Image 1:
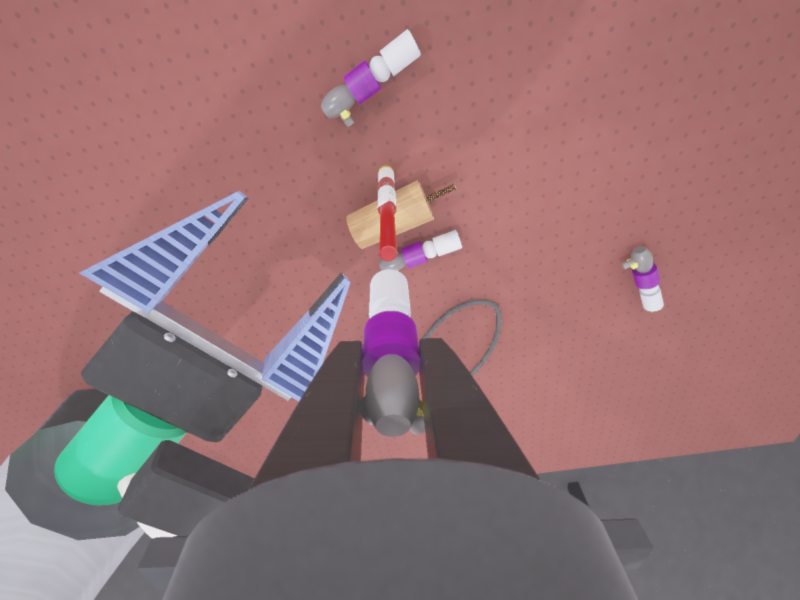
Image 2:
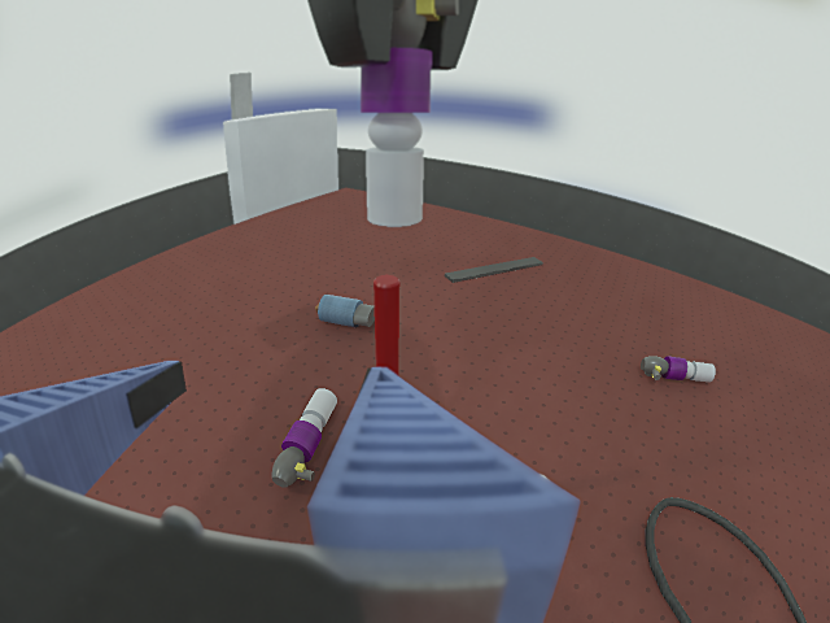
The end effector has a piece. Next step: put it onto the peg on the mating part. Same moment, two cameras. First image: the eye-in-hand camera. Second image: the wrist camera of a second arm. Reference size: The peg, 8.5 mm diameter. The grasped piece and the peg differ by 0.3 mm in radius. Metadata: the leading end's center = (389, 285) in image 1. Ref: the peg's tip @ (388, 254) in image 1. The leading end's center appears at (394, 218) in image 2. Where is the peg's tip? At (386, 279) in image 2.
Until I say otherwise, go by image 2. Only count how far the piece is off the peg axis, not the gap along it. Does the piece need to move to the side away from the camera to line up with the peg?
Yes
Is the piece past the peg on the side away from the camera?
No
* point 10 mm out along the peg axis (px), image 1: (388, 264)
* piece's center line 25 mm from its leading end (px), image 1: (390, 320)
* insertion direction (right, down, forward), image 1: [-0.02, -0.57, 0.82]
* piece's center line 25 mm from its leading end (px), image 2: (395, 134)
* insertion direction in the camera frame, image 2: [-0.03, 0.85, 0.52]
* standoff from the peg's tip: 21.5 mm
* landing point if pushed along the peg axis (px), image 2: (394, 283)
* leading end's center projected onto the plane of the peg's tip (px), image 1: (388, 260)
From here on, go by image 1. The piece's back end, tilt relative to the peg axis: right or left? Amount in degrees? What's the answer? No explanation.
0.0°
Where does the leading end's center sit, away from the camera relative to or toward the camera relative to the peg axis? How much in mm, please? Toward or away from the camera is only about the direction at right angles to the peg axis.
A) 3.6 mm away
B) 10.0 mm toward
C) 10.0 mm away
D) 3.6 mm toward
A
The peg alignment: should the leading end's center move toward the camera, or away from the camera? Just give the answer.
toward
